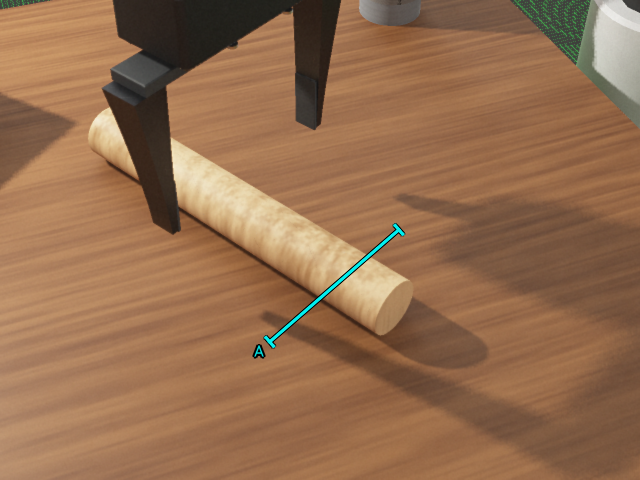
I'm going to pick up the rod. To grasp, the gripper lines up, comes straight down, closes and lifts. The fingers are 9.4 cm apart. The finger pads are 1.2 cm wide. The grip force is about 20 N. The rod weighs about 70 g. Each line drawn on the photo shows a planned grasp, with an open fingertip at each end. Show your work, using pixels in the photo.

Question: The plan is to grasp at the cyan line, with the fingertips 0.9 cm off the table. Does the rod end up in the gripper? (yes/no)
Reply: Open fingertips: (269, 341) and (398, 229)
Way in: clear.
The fingers overlap it by 1.9 cm from their tips.
Width at the pads: 2.7 cm
Once gripped, the pads press on it head-on.
Weight: about 70 g
Center of mass: (238, 211), 6.5 cm horizontally from the middle of where it's gripped
The pads can hold that.
Answer: yes
